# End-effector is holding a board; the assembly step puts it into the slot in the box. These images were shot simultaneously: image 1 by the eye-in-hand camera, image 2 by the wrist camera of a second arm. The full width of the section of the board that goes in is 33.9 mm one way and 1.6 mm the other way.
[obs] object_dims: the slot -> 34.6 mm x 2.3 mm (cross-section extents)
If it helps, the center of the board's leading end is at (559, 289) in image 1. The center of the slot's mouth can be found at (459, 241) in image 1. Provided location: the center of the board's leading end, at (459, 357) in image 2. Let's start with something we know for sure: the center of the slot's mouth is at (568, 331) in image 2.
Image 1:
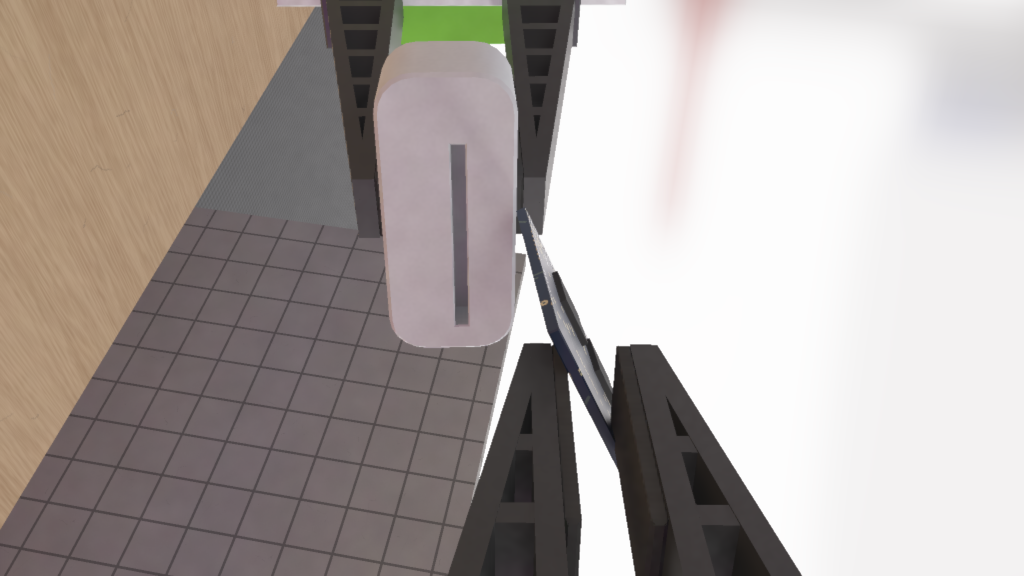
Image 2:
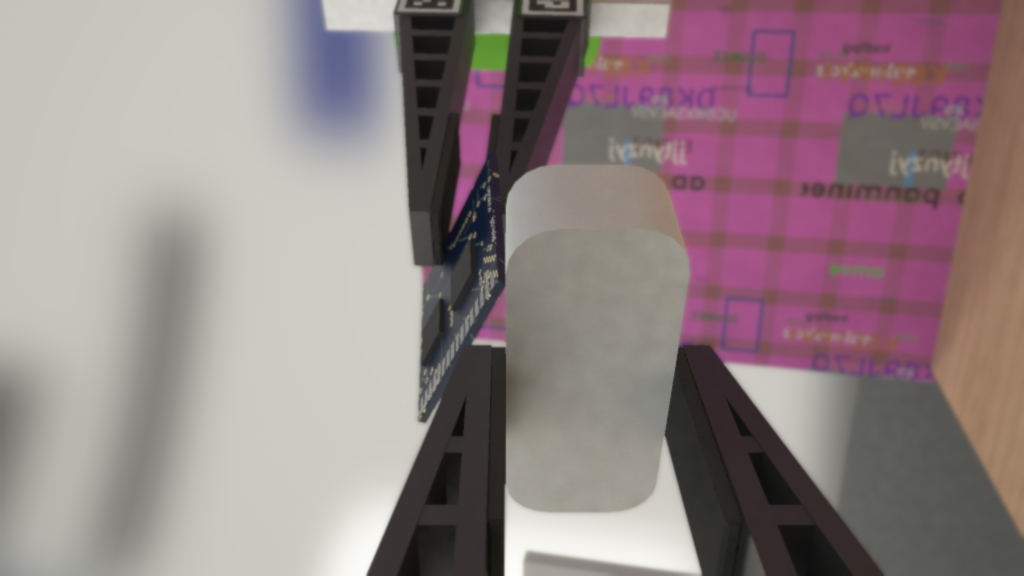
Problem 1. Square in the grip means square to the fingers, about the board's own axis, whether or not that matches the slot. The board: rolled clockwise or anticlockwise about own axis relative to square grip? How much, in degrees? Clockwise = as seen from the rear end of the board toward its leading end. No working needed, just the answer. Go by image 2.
Anticlockwise, 24°

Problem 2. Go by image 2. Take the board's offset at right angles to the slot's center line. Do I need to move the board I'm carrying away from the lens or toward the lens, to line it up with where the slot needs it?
I need to move it toward the lens.

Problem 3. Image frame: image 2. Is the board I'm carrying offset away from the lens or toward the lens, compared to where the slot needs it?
It's offset away from the lens.

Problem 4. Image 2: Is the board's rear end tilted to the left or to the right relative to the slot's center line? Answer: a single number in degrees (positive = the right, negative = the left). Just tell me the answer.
-3

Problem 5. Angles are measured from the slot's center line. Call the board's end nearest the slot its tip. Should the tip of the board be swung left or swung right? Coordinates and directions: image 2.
It should be swung left.

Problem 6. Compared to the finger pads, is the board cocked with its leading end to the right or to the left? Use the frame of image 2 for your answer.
Right

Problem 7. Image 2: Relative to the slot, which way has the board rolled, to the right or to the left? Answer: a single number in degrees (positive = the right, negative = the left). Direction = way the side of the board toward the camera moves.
24

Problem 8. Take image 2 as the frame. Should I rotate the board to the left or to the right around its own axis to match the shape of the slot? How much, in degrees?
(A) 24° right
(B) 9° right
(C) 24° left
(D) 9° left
C

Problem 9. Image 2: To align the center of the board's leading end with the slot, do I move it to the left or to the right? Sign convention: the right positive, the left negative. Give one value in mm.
17

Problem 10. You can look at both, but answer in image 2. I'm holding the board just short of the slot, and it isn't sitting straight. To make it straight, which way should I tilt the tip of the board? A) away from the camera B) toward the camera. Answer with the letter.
B
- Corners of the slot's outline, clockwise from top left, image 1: (450, 145), (465, 144), (468, 325), (455, 325)
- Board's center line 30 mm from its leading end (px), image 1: (592, 396)
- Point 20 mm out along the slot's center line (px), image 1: (459, 308)
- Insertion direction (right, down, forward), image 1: [-0.05, -0.54, 0.84]
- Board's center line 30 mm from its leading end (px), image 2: (457, 244)
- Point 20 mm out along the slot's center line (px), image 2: (561, 255)
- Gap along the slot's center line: 3 mm
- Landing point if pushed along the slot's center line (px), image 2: (458, 370)
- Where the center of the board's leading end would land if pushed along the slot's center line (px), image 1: (558, 280)
